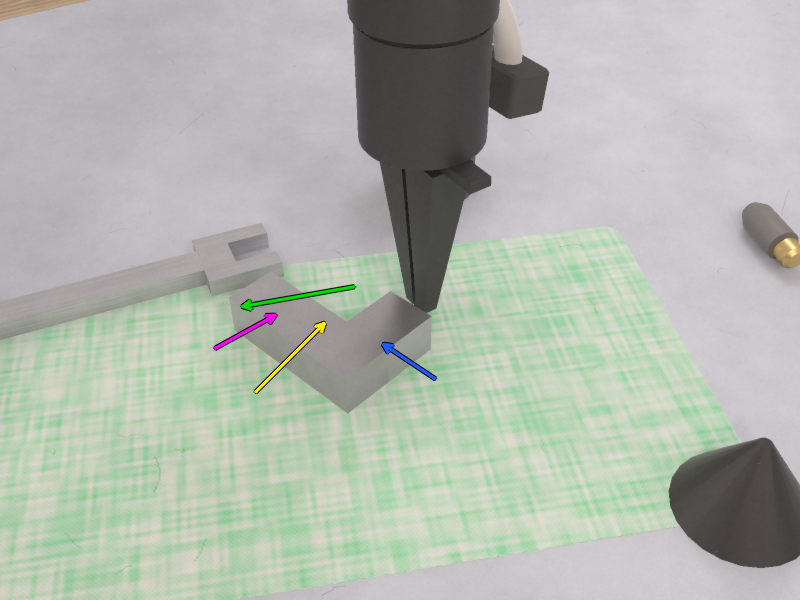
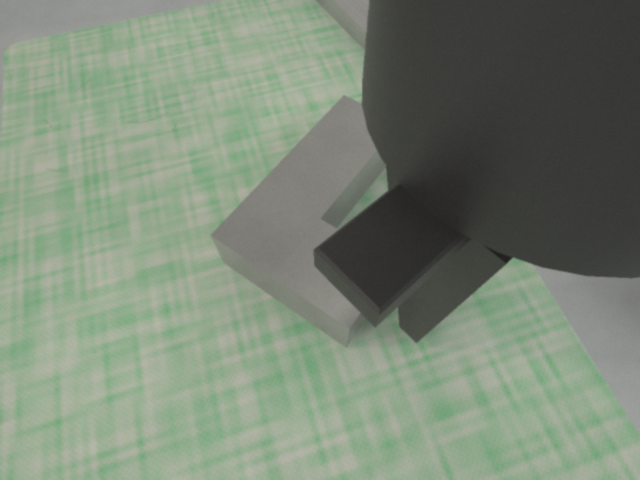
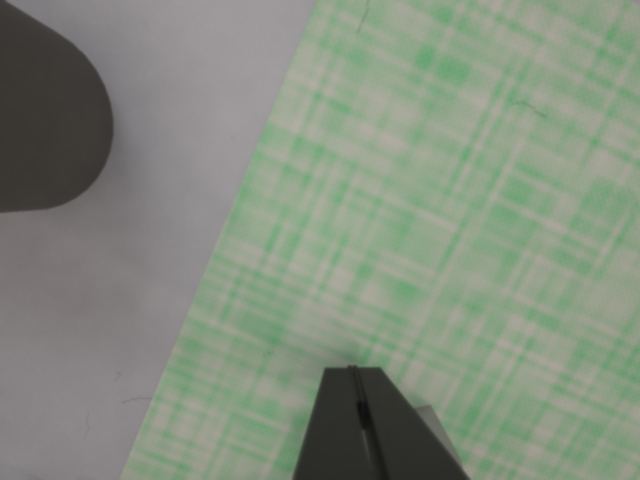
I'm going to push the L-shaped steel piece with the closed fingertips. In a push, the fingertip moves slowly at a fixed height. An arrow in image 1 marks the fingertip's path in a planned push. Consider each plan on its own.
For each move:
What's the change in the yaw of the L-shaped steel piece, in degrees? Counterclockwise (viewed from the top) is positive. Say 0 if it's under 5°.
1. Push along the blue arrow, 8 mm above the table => 13
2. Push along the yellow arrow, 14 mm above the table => -15
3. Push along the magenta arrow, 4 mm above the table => -23
